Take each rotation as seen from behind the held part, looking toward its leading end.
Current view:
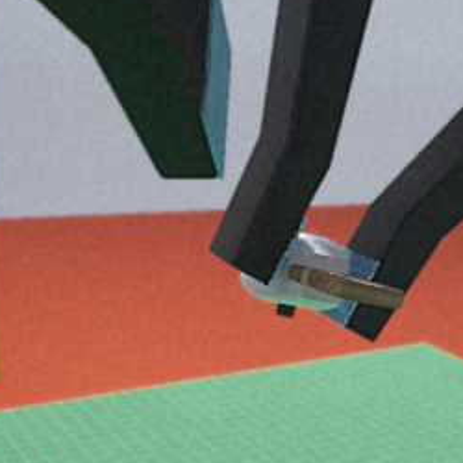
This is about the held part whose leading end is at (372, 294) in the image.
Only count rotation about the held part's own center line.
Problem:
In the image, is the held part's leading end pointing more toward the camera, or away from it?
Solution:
toward

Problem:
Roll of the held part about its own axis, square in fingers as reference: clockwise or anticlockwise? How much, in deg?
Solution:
clockwise, 17 deg

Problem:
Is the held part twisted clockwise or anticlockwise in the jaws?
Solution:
clockwise
